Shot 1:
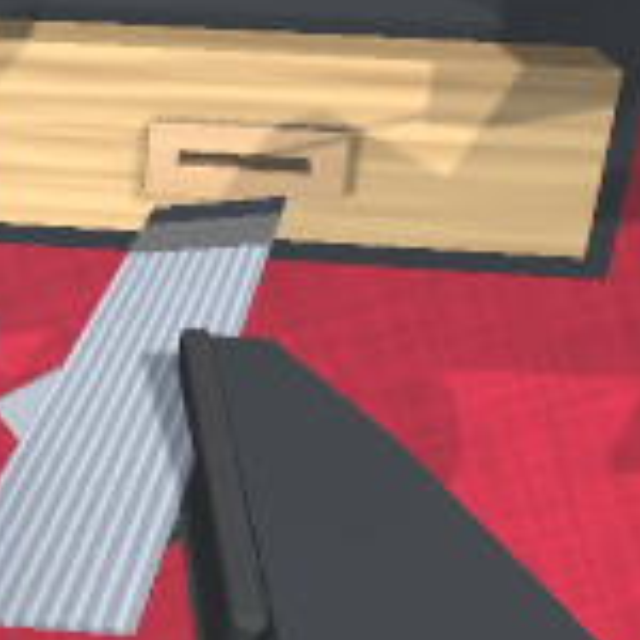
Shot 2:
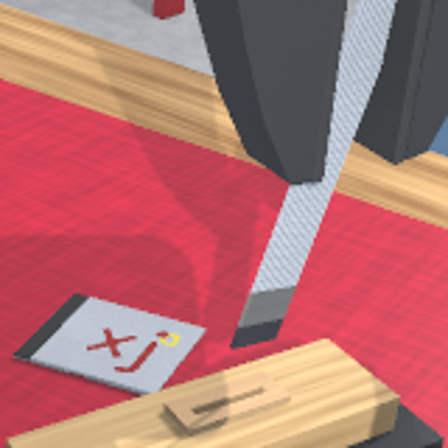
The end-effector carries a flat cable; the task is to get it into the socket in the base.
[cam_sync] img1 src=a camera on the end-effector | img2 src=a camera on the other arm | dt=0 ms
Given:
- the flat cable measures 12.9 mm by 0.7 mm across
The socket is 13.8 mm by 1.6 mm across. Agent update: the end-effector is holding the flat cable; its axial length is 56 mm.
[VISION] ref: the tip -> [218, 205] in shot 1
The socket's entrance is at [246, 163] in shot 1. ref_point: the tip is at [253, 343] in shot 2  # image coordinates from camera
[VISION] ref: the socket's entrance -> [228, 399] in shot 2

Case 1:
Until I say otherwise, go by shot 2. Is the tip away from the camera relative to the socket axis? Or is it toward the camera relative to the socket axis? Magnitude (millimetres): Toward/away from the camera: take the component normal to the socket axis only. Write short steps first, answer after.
Shot 2: tip at [253, 343], socket at [228, 399]
Shot 1: tip at [218, 205], socket at [246, 163]
Let g be the gap along the axis, d the offset away from shot 2's camera, and s the offset to the right in shot 2
s ≈ 3.2 mm
In shot 2 it looks 9.5 mm out along the axis: 0.81 g + 0.58 d - 0.01 s = 9.5
In shot 1 it looks -3.8 mm across the axis (right is positive): -0.86 d - 0.51 s = -3.8
Solving: g = 10.0 mm, d = 2.5 mm
Answer: 2.5 mm away
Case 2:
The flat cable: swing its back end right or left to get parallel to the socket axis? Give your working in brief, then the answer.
Tip at [253, 343]
50 mm back along its center line: [368, 39]
If it were straight, that would be at [284, 36]
The difference has a component of 86.8 px right
At about 7.11 px/mm, that's 86.8 / 7.11 = 12.2 mm
Its back end leans asin(12.2 / 50) = 14° that way, so its tip points left
Answer: left
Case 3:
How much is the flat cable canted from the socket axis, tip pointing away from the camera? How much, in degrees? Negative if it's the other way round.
-11
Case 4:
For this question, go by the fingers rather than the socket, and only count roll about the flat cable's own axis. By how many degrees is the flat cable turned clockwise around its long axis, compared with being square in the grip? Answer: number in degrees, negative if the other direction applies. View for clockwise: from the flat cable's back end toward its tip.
-18
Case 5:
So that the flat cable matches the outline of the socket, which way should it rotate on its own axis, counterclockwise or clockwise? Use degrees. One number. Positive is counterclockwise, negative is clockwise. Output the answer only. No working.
-18
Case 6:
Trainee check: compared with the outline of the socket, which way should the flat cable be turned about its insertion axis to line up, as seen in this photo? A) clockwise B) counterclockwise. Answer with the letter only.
A
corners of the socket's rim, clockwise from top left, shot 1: [179, 152], [314, 160], [313, 174], [178, 166]
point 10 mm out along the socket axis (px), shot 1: [261, 207]
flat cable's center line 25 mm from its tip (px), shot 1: [156, 338]
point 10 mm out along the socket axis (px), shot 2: [232, 349]
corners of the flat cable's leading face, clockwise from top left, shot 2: [229, 347], [272, 337], [275, 339], [232, 349]
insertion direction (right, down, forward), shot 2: [-0.07, 0.78, 0.62]
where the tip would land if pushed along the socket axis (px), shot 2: [248, 392]
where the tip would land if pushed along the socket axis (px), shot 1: [206, 161]
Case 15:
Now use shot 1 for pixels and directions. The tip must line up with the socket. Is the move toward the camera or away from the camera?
away
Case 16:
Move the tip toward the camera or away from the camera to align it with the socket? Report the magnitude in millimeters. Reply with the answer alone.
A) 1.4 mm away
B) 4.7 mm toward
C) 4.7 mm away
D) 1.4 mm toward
A
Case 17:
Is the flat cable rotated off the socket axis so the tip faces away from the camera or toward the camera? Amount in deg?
6° away
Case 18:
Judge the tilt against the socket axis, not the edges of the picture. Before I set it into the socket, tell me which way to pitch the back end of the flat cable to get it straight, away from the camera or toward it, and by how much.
Away from the camera by 6°
